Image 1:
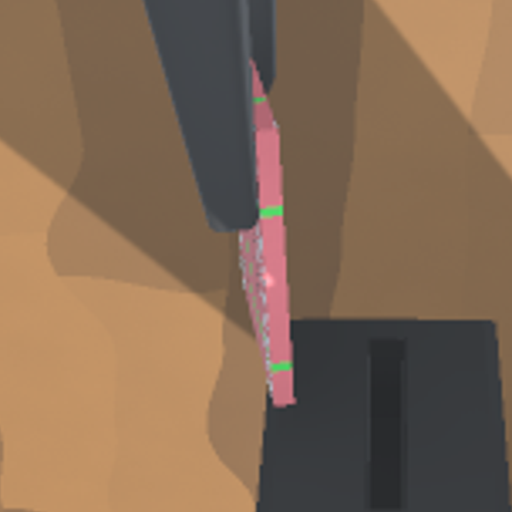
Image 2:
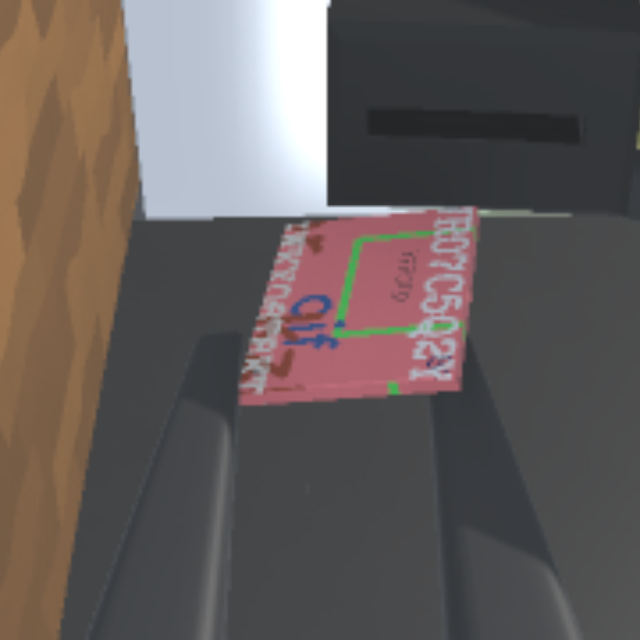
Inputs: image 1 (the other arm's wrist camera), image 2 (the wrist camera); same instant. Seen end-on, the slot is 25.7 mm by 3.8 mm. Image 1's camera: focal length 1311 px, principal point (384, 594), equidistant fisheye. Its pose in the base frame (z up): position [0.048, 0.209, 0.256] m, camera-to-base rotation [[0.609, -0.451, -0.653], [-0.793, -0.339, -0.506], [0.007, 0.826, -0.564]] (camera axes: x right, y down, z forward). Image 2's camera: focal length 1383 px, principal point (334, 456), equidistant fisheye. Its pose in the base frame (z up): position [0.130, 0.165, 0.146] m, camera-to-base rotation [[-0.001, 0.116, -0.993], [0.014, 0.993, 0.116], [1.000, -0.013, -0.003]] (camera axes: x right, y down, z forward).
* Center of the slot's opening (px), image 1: (386, 417)
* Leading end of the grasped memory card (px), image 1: (267, 341)
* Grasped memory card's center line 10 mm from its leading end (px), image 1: (261, 265)
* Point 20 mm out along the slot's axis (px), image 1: (386, 269)
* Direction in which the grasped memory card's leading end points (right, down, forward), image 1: [0.00, 0.68, 0.73]
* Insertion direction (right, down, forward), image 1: [0.00, 0.61, 0.79]
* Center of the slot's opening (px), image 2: (476, 126)
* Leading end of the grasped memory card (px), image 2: (382, 221)
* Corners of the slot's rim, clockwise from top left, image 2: (367, 108), (585, 117), (582, 145), (367, 136)
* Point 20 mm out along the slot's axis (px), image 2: (482, 221)
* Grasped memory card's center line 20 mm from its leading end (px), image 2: (360, 321)
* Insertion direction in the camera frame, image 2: [0.05, -0.70, 0.72]
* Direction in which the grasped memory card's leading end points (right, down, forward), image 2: [0.15, -0.69, 0.71]
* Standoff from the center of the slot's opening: 1 mm
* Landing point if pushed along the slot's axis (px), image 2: (382, 215)
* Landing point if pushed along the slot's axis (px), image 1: (267, 350)
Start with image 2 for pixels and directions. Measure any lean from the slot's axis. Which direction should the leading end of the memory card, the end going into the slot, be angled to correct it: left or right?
left
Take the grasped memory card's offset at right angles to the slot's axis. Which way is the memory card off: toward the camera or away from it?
Away from the camera, 13 mm.
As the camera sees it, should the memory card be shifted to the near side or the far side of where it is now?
the near side
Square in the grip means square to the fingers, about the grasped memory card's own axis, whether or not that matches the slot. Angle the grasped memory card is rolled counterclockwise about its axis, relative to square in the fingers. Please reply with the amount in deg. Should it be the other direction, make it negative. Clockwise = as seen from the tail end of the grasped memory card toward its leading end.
13
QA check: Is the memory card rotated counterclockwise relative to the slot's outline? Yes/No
Yes
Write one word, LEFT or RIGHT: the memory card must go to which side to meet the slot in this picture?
RIGHT
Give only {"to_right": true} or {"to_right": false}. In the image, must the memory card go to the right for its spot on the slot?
{"to_right": true}
